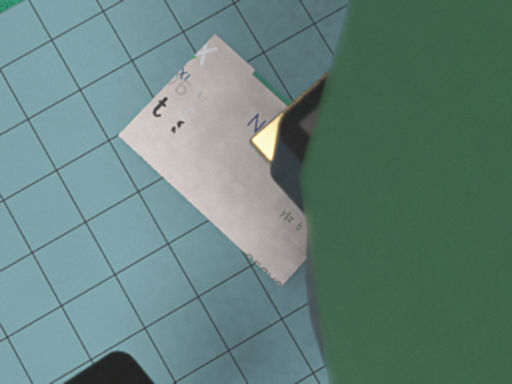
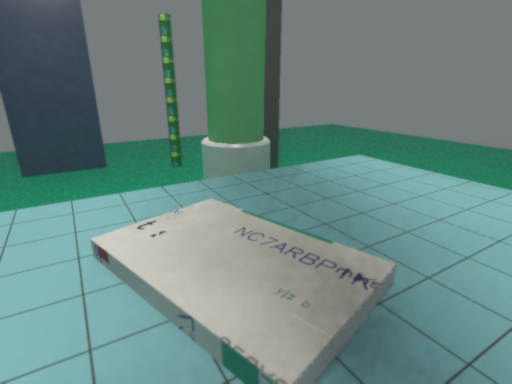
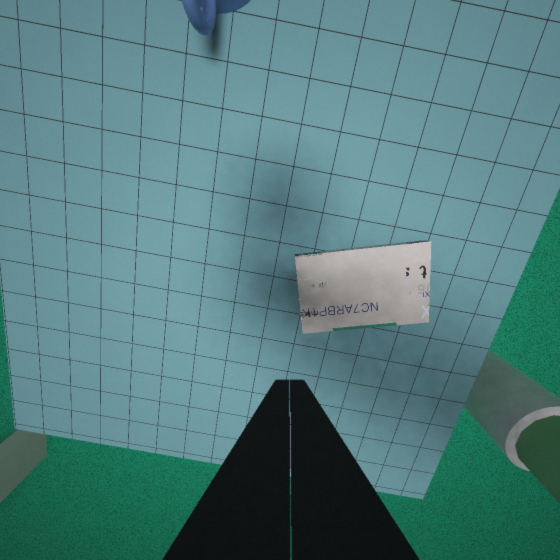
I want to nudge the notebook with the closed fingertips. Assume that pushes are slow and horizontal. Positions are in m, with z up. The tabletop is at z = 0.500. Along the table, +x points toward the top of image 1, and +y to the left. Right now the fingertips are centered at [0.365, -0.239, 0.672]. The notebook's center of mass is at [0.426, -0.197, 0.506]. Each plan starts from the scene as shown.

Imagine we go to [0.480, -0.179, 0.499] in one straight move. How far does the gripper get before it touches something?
About 0.202 m

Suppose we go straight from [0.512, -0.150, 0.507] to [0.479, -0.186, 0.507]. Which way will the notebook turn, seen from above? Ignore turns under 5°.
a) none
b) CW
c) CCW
b

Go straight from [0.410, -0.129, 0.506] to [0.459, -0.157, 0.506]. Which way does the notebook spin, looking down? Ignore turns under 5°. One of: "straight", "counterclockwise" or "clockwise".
clockwise

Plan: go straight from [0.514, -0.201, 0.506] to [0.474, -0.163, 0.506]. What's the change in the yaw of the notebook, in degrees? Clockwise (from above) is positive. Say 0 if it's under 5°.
-18

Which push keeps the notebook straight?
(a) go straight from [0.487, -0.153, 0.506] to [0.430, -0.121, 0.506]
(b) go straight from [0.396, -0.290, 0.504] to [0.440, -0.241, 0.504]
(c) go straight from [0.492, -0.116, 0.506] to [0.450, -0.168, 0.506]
(c)

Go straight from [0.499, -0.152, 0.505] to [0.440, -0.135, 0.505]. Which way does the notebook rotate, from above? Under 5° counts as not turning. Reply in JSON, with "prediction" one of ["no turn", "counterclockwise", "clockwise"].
{"prediction": "counterclockwise"}

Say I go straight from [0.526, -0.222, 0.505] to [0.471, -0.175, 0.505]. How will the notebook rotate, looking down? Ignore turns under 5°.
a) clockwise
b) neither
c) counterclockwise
c

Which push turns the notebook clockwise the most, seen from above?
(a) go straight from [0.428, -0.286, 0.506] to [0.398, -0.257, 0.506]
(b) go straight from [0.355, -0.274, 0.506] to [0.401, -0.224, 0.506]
(a)

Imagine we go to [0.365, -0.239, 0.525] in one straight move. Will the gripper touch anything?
No

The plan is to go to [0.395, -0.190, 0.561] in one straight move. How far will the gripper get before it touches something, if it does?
All the way

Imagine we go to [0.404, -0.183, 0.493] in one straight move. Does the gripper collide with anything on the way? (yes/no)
yes

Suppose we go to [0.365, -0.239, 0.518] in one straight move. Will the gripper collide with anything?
No.
